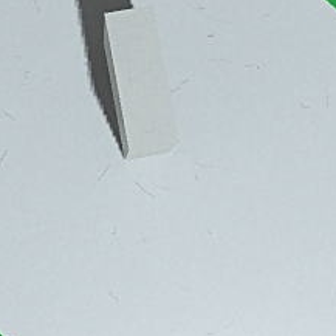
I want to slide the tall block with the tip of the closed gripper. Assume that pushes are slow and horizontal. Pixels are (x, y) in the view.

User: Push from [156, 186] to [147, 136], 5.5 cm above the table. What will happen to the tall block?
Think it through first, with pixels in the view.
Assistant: In the view, it goes mostly up.
The center of mass is at [138, 88].
The push's line passes through the center of mass.
Pushing up, through the center of mass, slides it with almost no turn.
Answer: It slides along with almost no turn.
